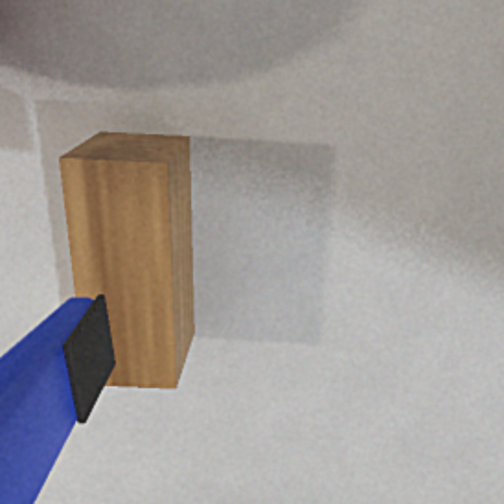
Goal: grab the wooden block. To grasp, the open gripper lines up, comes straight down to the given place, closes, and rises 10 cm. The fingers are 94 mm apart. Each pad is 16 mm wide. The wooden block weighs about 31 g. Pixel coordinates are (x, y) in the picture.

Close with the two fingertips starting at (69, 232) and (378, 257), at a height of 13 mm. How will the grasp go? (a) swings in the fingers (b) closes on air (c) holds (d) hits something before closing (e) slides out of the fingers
c
